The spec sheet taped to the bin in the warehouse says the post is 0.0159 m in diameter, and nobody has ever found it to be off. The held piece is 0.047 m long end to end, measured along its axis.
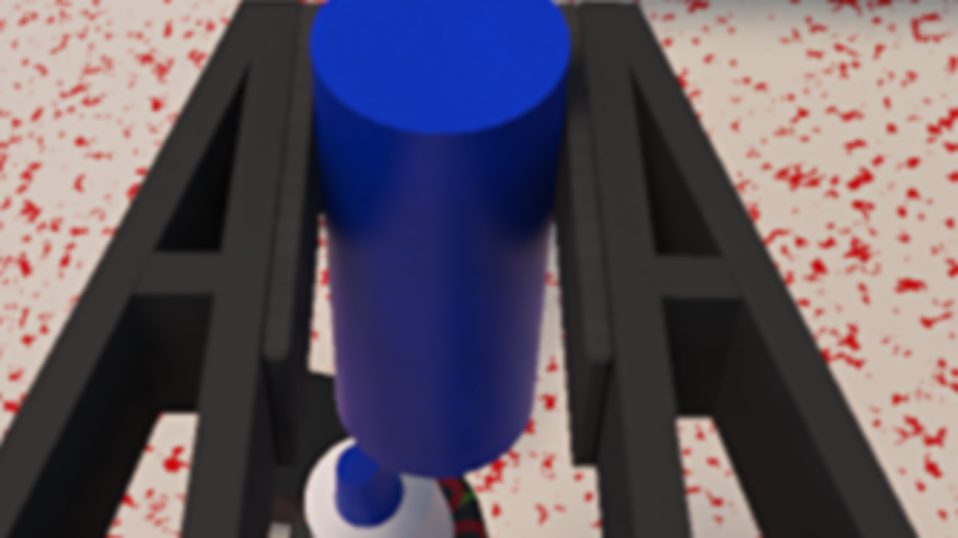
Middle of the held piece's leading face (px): (435, 389)
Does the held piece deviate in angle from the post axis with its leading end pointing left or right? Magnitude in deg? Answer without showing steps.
Left, 9.1 deg
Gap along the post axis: 16.7 mm
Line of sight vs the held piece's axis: 32.5 deg
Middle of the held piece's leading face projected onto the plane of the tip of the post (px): (458, 470)
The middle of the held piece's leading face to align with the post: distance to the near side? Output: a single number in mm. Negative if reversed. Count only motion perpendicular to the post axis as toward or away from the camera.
-4.8
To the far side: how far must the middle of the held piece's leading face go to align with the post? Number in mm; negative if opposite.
+4.8
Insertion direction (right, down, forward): [0.14, 0.69, 0.71]
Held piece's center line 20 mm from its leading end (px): (437, 261)
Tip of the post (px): (357, 463)
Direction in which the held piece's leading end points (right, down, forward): [-0.01, 0.73, 0.68]
